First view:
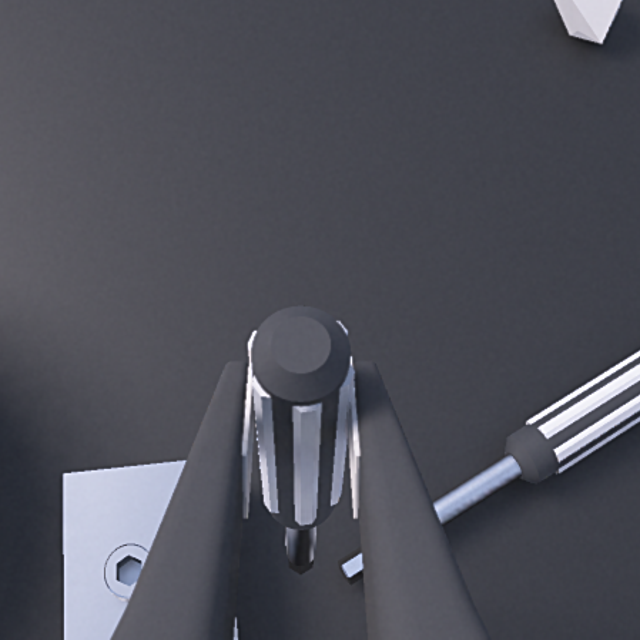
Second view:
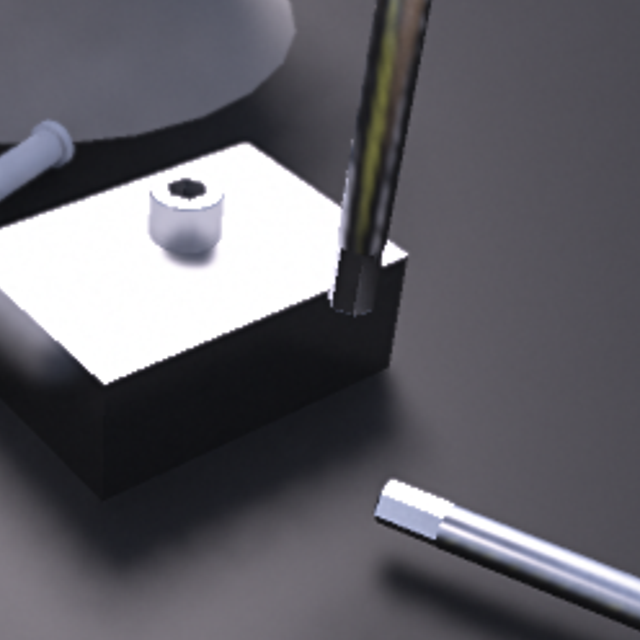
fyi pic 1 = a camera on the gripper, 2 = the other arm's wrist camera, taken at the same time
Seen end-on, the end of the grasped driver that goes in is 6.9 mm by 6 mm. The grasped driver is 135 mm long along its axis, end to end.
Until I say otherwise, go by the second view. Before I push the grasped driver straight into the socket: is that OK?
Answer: No. Swing the grasped driver's tail end 5.2° closer to the camera, pivoting on its tip. Roll it 6.8° counterclockwise, as seen from its tail end. Shift the grasped driver 26 mm left and 33 mm farther from the camera. Then push it straight in.
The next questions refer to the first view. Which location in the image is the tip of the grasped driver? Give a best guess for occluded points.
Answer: (300, 560)
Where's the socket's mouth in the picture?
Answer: (129, 570)
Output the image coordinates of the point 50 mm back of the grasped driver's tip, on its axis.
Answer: (300, 504)
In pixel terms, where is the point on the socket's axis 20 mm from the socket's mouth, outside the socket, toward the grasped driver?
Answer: (121, 558)
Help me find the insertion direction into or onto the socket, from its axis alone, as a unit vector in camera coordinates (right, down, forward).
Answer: [-0.05, 0.52, 0.85]
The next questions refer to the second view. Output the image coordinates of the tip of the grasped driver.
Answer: (350, 305)
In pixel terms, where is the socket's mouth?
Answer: (187, 188)
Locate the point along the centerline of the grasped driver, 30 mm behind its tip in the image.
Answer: (384, 108)
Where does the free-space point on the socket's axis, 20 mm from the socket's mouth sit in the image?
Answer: (193, 75)
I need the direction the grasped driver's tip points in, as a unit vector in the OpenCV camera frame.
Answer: [-0.08, 0.82, 0.57]
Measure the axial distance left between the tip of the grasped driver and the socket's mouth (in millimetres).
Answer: 4 mm
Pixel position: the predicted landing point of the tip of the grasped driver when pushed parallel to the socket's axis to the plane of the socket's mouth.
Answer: (347, 325)
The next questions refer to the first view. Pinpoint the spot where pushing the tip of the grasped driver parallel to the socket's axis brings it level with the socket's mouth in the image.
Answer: (300, 562)
